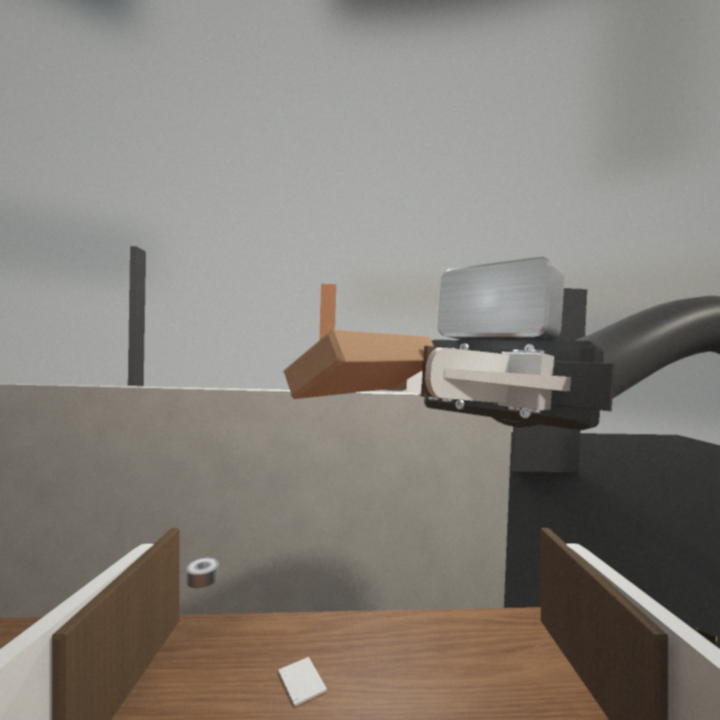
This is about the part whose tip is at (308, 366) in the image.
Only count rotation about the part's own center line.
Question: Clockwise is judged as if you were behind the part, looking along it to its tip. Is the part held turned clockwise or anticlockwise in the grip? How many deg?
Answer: 30° clockwise
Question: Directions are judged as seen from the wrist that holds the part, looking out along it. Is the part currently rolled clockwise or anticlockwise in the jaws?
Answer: clockwise
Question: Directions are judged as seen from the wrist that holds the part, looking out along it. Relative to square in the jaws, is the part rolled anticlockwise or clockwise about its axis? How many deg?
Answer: 30° clockwise
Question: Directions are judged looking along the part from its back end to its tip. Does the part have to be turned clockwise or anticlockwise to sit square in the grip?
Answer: anticlockwise
